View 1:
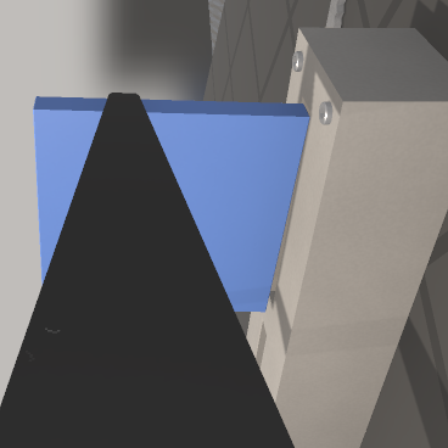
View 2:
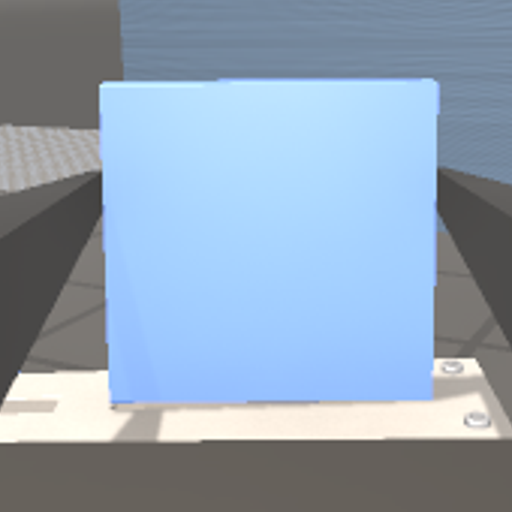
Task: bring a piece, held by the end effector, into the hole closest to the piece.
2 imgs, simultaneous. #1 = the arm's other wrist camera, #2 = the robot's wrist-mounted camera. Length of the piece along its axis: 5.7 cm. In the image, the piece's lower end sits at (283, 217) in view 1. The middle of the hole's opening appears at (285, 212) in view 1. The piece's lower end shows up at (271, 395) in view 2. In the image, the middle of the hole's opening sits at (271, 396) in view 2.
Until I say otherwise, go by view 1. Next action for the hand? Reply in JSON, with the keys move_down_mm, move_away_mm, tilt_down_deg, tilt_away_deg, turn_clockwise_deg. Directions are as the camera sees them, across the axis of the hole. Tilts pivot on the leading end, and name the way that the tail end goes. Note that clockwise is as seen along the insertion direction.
{"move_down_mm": -1.1, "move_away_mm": 1.4, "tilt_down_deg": 1, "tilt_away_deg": 1, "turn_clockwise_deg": 0}

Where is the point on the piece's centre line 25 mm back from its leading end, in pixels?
(176, 214)

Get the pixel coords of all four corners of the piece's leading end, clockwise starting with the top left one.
(304, 103), (310, 116), (265, 312), (261, 296)

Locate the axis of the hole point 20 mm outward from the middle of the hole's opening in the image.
(200, 212)

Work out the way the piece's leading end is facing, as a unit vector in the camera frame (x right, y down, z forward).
[1.00, 0.03, 0.02]

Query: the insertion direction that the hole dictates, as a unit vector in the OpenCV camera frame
[1.00, 0.00, 0.00]

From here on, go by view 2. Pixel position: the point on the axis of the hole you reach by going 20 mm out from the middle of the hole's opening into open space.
(267, 290)

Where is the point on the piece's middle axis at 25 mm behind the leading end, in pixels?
(270, 260)

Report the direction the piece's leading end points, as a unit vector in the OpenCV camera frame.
[0.01, 0.99, 0.14]

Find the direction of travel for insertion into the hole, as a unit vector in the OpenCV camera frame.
[0.04, 0.99, 0.14]

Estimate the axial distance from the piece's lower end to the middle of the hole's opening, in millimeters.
1.0

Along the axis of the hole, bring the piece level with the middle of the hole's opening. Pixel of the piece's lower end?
(271, 400)

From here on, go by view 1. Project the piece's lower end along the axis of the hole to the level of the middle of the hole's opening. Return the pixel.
(287, 217)

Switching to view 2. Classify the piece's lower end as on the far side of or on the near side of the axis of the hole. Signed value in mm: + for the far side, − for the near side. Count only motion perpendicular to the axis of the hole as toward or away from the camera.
-1.8
